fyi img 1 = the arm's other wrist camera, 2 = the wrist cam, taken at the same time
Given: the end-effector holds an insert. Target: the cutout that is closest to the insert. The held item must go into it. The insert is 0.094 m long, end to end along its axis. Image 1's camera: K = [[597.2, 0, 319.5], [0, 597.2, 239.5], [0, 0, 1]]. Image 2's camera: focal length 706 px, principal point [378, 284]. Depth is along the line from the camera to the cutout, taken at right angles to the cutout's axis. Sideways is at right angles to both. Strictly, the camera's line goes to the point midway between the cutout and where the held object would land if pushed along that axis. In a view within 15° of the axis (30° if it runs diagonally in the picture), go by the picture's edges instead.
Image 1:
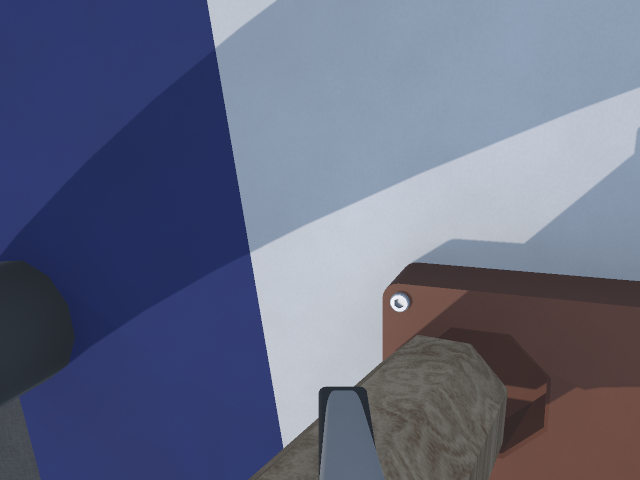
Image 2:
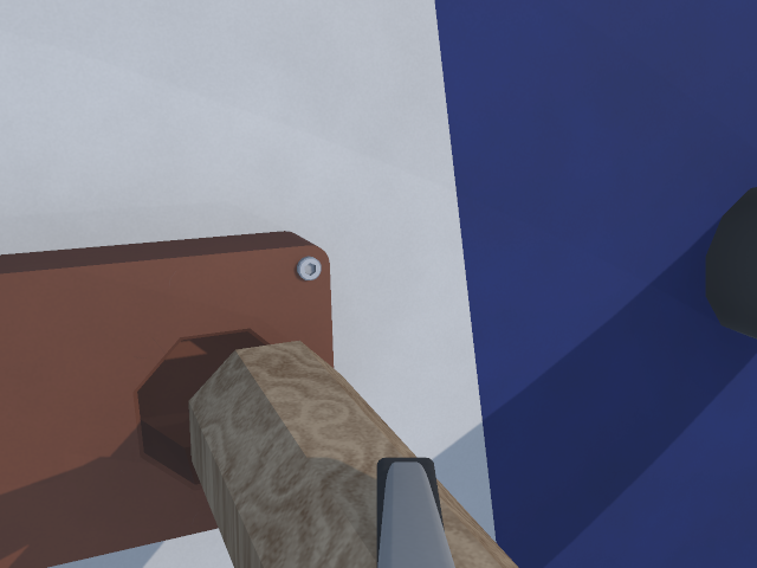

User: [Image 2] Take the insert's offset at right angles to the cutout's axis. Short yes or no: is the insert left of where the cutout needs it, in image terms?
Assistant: No

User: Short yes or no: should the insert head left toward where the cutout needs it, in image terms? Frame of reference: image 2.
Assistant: Yes

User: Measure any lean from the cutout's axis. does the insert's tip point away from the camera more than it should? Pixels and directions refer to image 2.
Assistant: no

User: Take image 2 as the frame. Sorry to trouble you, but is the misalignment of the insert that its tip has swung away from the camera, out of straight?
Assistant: No

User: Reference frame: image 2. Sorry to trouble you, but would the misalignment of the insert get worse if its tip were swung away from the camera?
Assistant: No
